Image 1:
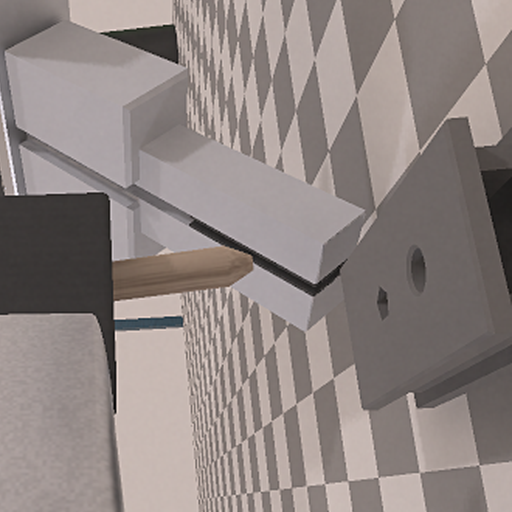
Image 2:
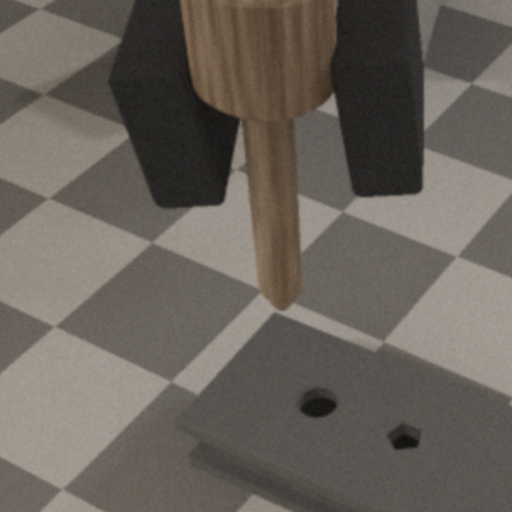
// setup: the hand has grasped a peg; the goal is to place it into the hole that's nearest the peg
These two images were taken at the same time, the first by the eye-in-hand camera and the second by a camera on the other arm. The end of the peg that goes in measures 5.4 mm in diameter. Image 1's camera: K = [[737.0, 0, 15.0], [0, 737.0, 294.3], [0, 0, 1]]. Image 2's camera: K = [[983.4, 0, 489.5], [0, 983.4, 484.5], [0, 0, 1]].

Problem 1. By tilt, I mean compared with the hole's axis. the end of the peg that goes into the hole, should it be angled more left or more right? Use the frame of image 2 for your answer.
right
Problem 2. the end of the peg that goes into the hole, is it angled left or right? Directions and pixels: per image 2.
left
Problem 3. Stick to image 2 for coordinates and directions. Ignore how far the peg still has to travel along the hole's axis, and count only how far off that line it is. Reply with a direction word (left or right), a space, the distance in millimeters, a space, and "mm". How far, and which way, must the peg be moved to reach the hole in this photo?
right 2.3 mm
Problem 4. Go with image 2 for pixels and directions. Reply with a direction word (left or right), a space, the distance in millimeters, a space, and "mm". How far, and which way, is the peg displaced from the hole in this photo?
left 2.3 mm
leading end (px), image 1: [252, 262]
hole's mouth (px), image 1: [415, 270]
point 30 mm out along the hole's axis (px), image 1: [171, 287]
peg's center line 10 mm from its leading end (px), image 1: [173, 273]
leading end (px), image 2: [282, 305]
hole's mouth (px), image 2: [317, 400]
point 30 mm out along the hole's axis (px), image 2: [288, 231]
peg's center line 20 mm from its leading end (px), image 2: [271, 170]
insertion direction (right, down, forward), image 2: [-0.03, 0.59, 0.81]
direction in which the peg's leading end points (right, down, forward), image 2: [-0.11, 0.58, 0.80]
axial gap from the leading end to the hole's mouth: 19.6 mm
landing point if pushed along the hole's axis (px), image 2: [302, 407]
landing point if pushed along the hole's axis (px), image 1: [415, 251]
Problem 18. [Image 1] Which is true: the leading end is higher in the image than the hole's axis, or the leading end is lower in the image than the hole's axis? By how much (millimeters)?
2.4 mm higher
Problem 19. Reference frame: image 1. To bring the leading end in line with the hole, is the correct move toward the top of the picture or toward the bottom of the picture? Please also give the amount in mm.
2.4 mm down
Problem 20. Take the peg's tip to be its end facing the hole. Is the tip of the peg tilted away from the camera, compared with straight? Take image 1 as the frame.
No
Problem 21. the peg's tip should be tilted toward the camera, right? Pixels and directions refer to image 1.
no
